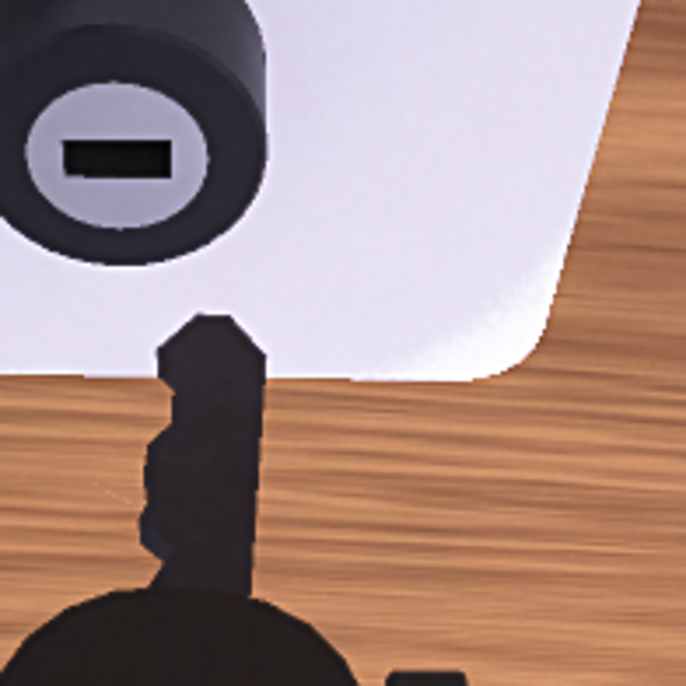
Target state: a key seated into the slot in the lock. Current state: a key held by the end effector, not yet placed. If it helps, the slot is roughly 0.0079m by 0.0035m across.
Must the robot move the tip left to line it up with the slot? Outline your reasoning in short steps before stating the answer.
Tip at [213, 328], slot at [117, 158]
Gap along the axis ≈ 19.8 mm
Pushed straight in, it lands at [212, 116]
Its miss has a component of 94.6 px right
Scale that way ≈ 13.88 px/mm
Offset = 94.6 / 13.88 = 6.8 mm
Final answer: yes

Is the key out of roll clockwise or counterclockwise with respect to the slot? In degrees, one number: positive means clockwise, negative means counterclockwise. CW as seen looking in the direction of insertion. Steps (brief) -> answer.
Across its tip, its midline runs from [196, 327] to [229, 329]
Matched to the slot, that would run from [196, 327] to [229, 329]
So it's rolled about 0°
Final answer: 0

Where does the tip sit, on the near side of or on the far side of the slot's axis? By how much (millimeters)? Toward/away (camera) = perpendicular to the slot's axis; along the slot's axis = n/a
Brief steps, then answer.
Tip at [213, 328], slot at [117, 158]
Gap along the axis ≈ 19.8 mm
Pushed straight in, it lands at [212, 116]
Its miss has a component of 44.6 px to the near side
Scale that way ≈ 11.3 px/mm
Offset = 44.6 / 11.3 = 3.9 mm
Final answer: 3.9 mm to the near side

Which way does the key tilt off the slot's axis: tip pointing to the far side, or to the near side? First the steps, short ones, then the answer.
If it were straight, the key would be seen about 47° from end-on
It's seen about 51° from end-on
Its back end leans 51 - 47 = 4° to the far side, so its tip points to the near side
Final answer: near side

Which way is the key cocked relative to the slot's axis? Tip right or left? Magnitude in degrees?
4° right

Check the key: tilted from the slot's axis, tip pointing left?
no

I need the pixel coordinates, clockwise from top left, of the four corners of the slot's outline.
[61, 138], [171, 140], [171, 178], [64, 176]

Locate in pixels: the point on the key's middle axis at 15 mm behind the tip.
[196, 524]

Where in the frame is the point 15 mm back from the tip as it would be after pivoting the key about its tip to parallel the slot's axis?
[213, 515]
